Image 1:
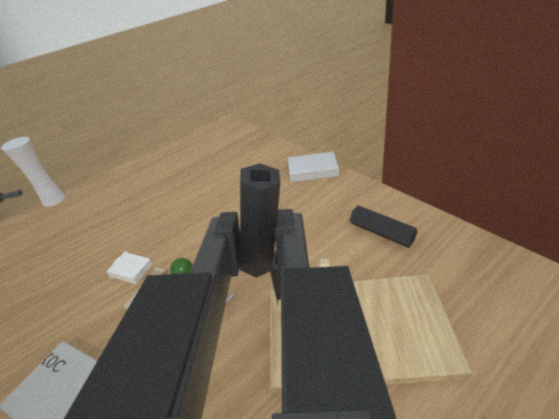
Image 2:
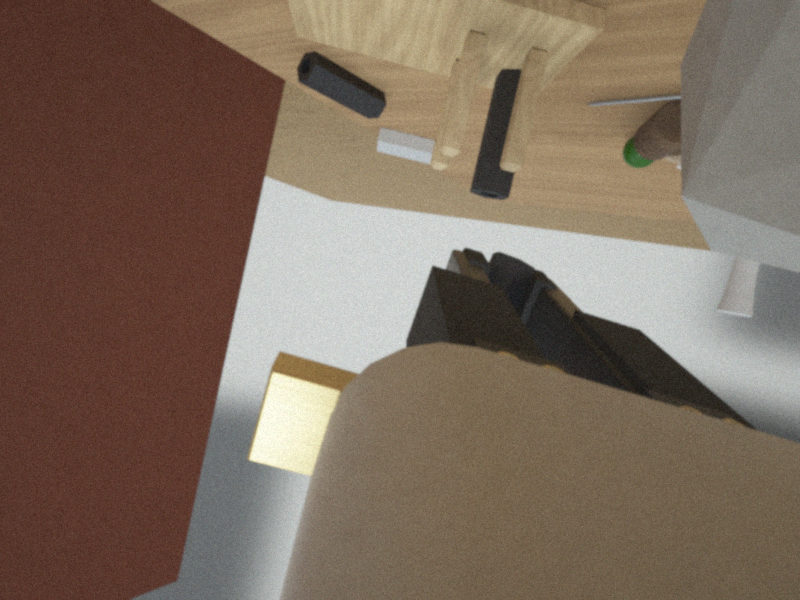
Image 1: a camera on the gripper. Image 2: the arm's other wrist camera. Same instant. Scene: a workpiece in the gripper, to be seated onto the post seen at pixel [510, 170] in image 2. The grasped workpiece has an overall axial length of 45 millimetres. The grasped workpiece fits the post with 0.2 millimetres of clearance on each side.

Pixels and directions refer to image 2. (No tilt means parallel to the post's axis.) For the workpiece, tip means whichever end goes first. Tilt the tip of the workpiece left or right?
Left
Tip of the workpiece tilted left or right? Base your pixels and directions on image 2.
Right
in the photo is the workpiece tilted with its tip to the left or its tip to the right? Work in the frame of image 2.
right
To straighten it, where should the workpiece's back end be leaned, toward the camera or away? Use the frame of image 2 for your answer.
It should be leaned away from the camera.
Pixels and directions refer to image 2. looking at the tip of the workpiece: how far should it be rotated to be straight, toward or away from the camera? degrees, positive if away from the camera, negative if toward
-3°
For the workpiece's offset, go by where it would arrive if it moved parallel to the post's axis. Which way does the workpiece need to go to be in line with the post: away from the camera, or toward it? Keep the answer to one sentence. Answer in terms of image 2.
It needs to go toward the camera.
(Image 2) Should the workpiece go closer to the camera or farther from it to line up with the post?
Closer
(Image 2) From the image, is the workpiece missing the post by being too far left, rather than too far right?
No
